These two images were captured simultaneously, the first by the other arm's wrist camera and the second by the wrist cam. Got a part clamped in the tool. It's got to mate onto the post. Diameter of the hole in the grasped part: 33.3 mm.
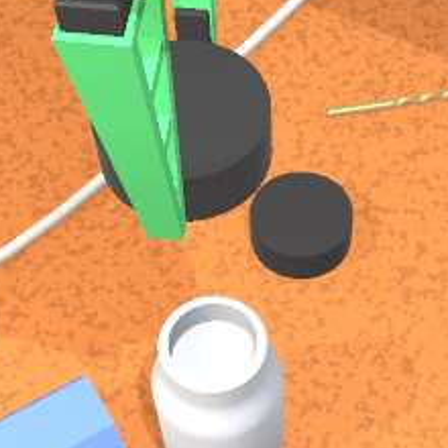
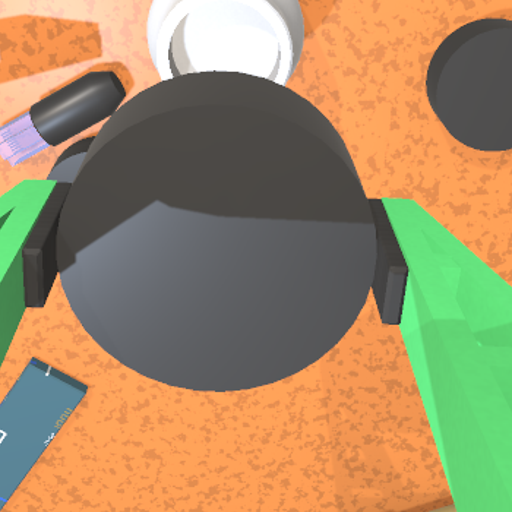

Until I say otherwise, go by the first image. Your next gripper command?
It's lined up and straight, so push it straight on.
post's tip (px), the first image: (212, 342)
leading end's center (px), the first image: (186, 152)
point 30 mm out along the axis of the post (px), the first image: (206, 288)
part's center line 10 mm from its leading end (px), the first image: (182, 123)
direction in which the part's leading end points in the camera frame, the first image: [-0.01, 0.51, 0.86]
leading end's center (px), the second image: (219, 207)
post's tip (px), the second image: (224, 56)
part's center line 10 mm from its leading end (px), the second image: (217, 239)
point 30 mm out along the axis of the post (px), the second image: (222, 92)
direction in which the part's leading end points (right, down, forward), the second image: [-0.02, -0.39, 0.92]
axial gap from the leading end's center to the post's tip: 88 mm
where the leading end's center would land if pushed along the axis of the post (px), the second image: (225, 54)
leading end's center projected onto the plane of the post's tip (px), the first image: (211, 341)

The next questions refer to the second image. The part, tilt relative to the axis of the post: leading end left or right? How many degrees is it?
0.2 degrees left
